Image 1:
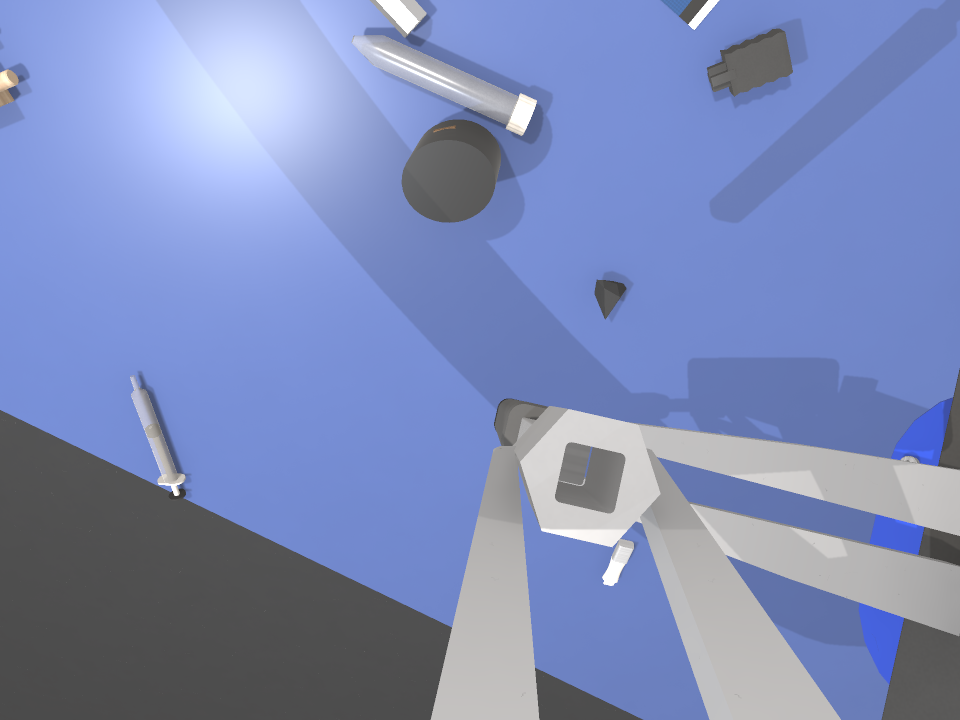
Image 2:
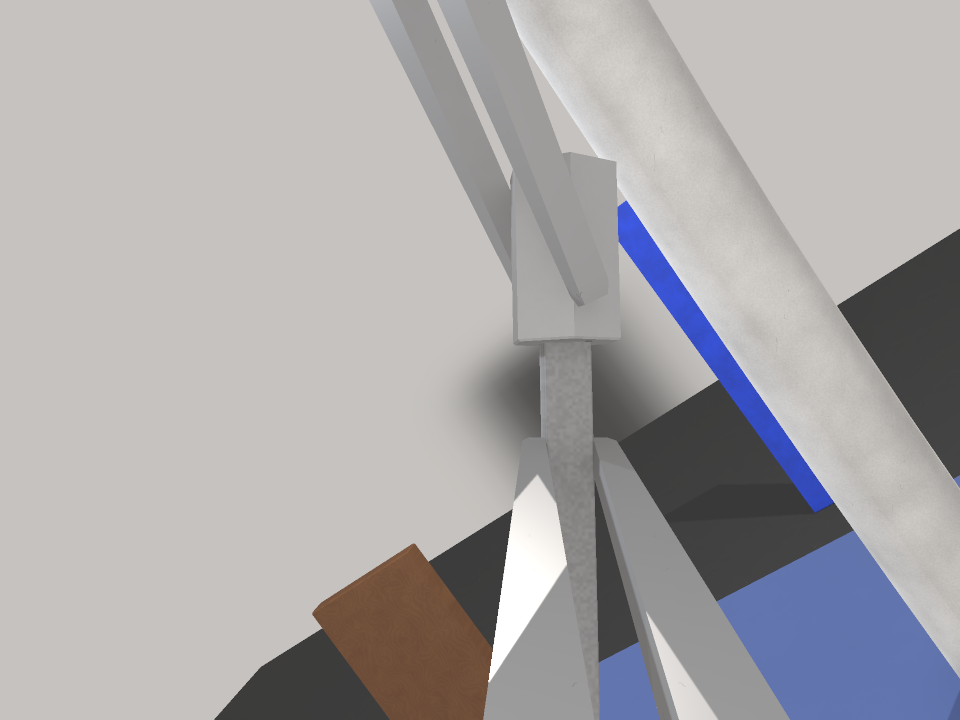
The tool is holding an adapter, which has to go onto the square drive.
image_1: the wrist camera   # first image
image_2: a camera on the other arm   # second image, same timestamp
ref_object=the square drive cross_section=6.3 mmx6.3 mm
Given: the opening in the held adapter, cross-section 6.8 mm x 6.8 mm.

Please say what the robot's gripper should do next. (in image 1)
It's lined up and straight, so guide it straight on.

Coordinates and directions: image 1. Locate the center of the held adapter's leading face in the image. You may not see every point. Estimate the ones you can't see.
[565, 458]

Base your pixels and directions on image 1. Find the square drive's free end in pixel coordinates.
[565, 459]

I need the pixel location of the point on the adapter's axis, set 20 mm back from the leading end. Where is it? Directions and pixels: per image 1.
[585, 473]

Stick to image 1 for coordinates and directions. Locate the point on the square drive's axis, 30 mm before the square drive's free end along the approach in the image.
[598, 485]

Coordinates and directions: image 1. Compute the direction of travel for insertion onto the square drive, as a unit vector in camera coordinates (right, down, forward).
[0.01, 0.05, 1.00]

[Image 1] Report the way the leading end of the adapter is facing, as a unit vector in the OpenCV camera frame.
[0.01, 0.05, 1.00]

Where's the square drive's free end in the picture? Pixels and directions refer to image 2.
[564, 344]

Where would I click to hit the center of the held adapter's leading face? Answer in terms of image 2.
[565, 342]

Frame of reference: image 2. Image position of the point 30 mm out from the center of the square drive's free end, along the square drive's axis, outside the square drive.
[559, 130]

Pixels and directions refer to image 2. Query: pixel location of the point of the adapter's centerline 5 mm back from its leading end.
[564, 306]

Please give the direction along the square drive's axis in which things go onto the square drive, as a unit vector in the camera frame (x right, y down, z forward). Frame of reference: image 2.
[0.02, 1.00, -0.05]

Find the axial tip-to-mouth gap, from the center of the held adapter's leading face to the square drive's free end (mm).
0.2 mm

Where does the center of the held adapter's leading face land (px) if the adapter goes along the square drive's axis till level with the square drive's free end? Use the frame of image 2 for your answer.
[565, 344]

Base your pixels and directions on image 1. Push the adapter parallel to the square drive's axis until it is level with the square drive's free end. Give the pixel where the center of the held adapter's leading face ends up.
[565, 458]
